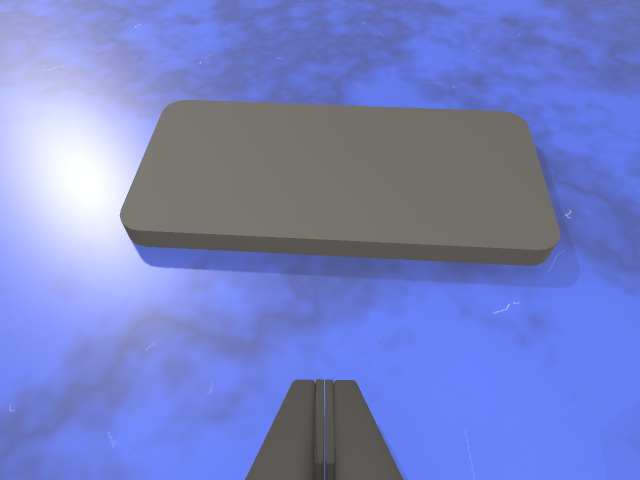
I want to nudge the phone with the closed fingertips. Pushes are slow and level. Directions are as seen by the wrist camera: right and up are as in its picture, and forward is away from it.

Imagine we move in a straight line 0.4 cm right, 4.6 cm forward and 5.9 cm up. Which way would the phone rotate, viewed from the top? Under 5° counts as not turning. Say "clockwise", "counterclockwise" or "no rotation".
no rotation
